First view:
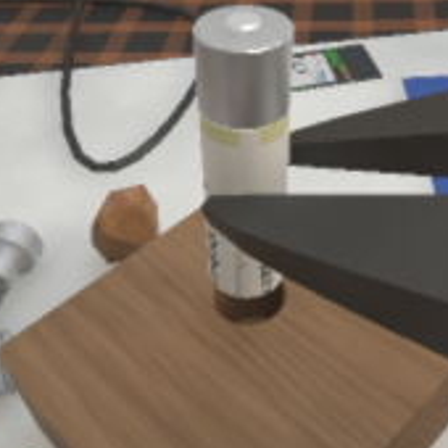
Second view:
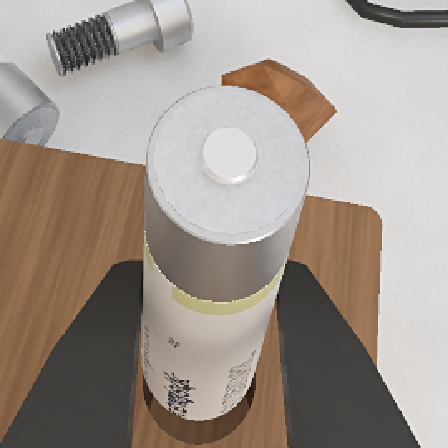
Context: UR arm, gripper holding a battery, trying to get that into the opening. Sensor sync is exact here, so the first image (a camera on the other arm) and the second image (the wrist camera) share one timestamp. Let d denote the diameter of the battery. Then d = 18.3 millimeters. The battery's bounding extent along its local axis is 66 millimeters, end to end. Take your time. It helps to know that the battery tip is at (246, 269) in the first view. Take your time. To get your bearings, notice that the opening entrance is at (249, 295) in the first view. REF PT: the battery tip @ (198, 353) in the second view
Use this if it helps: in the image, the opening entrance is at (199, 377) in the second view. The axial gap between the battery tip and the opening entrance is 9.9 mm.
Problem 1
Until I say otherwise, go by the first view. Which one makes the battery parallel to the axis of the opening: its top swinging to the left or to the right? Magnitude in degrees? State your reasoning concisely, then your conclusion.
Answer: Lower end at (246, 269)
50 mm back along its center line: (244, 96)
If it were straight, that would be at (226, 99)
The difference has a component of 18.0 px to the right
At about 5.11 px/mm, that's 18.0 / 5.11 = 3.5 mm
Its top leans asin(3.5 / 50) = 4° that way, so its lower end points to the left
Answer: left, 4°
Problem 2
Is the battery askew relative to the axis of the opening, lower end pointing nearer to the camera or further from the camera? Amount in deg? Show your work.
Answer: Lower end at (246, 269)
50 mm back along its center line: (244, 96)
If it were straight, that would be at (226, 99)
The difference has a component of 1.8 px further from the camera
At about 2.85 px/mm, that's 1.8 / 2.85 = 0.6 mm
Its top leans asin(0.6 / 50) = 1° that way, so its lower end points nearer to the camera
Answer: nearer, 1°
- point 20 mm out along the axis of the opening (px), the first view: (243, 241)
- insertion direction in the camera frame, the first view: [0.08, 0.74, 0.66]
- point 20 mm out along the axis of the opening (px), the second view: (198, 328)
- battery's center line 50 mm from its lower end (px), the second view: (219, 216)
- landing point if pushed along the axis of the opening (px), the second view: (198, 376)
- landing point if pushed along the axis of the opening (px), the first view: (249, 295)
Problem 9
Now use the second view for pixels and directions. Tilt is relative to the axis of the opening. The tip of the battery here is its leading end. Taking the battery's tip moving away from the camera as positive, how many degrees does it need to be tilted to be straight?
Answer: -3°
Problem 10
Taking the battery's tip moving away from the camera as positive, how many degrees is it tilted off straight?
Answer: 3°
